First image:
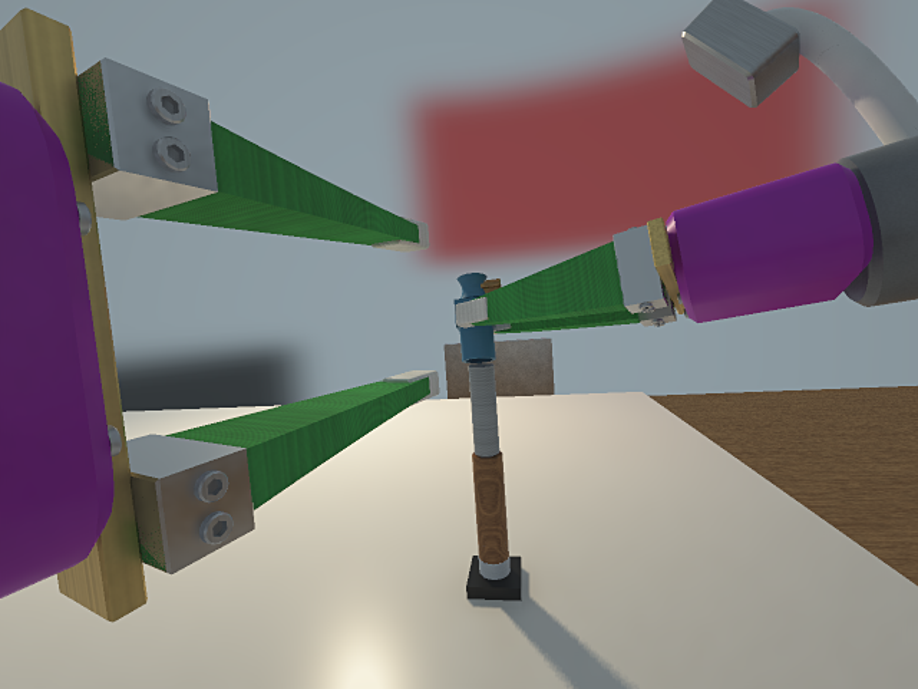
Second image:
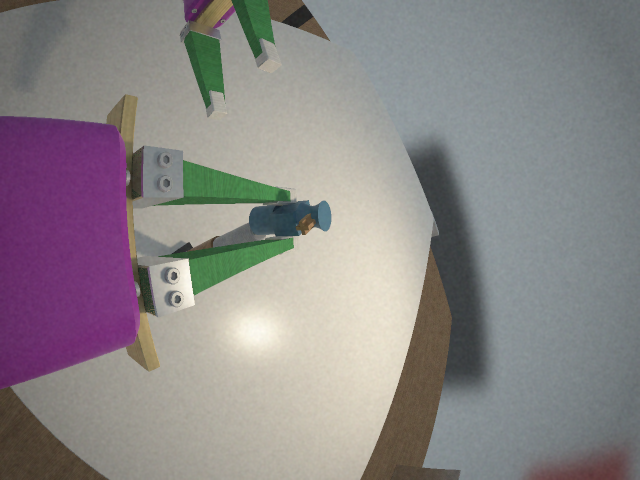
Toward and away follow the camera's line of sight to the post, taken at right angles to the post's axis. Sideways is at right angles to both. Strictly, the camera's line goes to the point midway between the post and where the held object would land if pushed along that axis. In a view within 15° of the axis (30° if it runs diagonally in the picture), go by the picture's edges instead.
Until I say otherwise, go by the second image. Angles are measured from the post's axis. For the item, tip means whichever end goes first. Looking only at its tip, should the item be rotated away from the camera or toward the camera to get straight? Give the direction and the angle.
Away from the camera, 6°
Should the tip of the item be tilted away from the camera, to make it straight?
Yes
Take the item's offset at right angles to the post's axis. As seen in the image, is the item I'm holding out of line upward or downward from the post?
upward
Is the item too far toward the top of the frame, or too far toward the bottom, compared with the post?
Too far toward the top
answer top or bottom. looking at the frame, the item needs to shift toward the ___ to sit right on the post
bottom
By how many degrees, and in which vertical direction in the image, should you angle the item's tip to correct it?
15° down
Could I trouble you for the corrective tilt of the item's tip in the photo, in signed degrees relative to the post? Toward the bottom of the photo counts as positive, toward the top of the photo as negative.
+15°
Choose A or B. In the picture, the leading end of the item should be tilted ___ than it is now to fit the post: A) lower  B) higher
A
